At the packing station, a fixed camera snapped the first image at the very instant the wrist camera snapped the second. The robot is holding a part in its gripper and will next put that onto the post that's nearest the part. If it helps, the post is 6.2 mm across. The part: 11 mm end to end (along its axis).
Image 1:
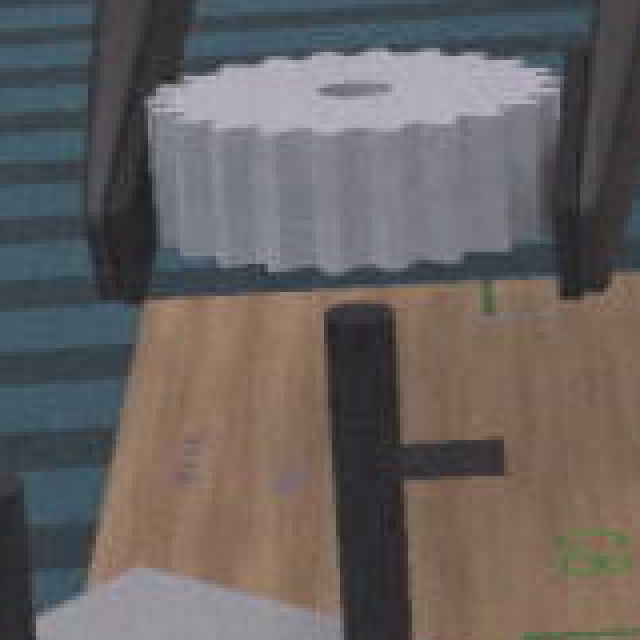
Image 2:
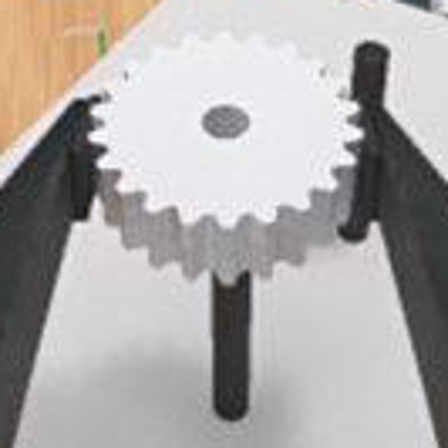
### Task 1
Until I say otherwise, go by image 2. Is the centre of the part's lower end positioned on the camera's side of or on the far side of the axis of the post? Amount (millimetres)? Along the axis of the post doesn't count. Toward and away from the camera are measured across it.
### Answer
far side, 1 mm
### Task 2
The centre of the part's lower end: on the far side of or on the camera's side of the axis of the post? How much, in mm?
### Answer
far side, 1 mm
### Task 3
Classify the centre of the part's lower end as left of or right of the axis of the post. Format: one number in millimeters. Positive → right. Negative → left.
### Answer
-1
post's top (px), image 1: (358, 312)
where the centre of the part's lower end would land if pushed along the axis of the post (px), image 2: (225, 224)
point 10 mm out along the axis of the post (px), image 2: (232, 181)
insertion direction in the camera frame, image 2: [0.00, 0.76, 0.65]
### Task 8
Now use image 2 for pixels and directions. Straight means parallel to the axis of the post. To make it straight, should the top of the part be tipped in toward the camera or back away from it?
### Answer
It should be tipped 3 degrees back away from the camera.
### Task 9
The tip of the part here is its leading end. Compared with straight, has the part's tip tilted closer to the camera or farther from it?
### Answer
Farther from the camera.
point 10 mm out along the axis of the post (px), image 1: (352, 202)
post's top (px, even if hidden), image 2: (232, 231)
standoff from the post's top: 9 mm
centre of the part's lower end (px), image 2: (225, 180)
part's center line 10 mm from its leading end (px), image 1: (355, 106)
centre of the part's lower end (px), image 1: (361, 220)
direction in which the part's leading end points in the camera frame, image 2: [0.00, 0.72, 0.70]
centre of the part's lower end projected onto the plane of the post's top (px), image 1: (367, 317)
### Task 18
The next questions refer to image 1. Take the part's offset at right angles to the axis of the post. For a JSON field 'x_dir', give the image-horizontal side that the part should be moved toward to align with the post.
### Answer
left
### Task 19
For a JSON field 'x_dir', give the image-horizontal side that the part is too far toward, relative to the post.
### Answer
right
